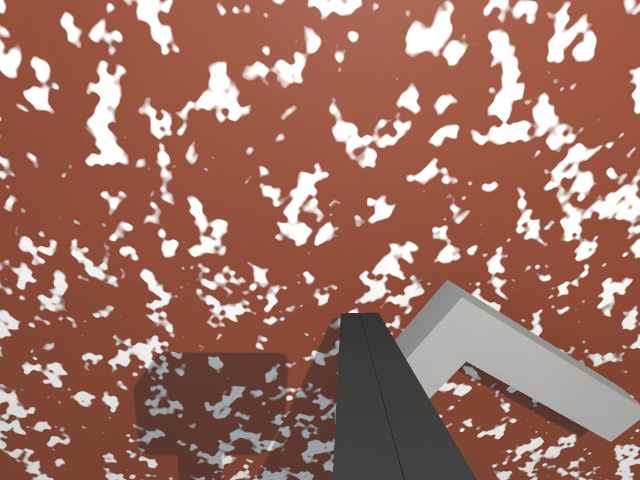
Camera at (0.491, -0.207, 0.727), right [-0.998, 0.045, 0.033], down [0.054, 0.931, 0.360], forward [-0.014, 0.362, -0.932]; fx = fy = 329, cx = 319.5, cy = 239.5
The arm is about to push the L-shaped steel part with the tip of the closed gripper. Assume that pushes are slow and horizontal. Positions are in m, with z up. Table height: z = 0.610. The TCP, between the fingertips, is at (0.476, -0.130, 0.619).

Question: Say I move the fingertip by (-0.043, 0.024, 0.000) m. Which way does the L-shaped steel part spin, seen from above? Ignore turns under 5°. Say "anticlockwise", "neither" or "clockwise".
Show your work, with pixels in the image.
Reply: The push goes from (358, 321) to (460, 365).
In the image, it goes mostly right.
The center of mass is at (483, 373). Projected to the push's height, it's at (486, 377).
The push's line passes through the center of mass.
Pushing right, through the center of mass, slides it with almost no turn.
Answer: neither
